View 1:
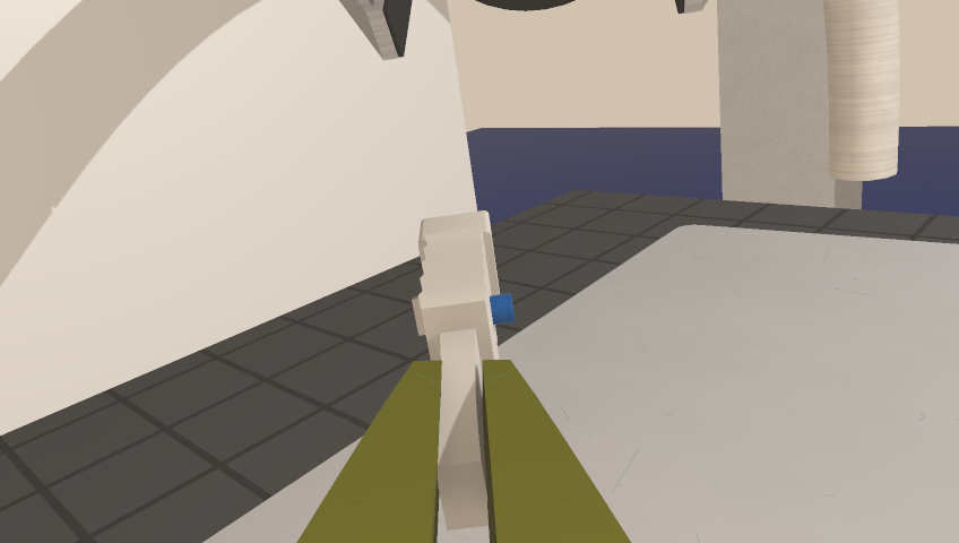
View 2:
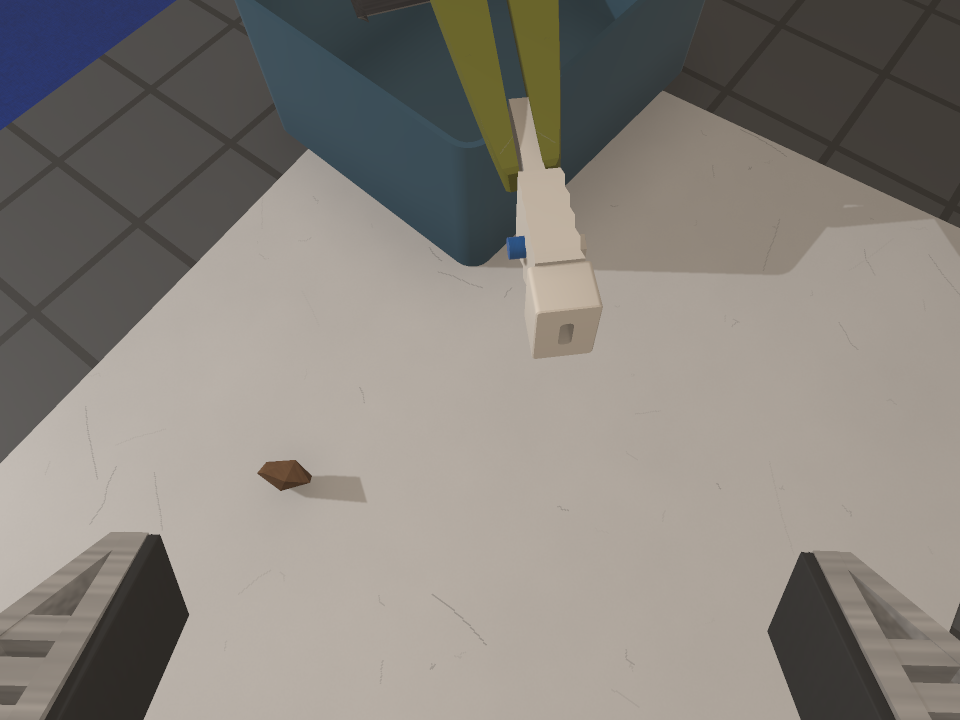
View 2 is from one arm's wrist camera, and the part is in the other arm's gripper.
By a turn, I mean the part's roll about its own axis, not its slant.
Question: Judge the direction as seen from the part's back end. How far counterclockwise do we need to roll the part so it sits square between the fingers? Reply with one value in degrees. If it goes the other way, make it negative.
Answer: -8.1
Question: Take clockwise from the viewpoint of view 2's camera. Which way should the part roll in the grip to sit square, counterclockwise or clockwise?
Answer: counterclockwise
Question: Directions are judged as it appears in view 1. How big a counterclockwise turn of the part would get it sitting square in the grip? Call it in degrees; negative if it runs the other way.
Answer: -8.1
